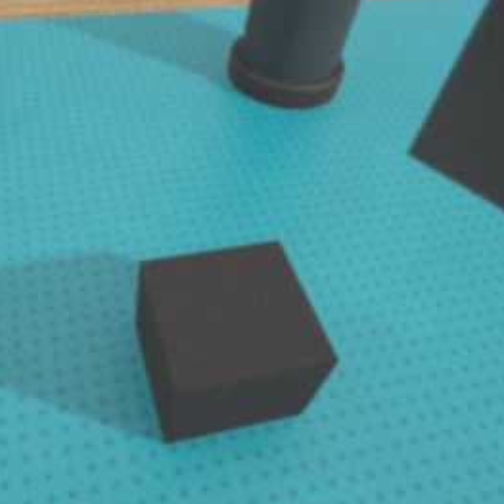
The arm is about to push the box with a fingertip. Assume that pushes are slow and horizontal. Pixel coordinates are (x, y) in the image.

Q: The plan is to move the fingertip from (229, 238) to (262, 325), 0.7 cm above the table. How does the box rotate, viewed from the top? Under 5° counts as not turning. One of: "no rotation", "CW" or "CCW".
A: CW
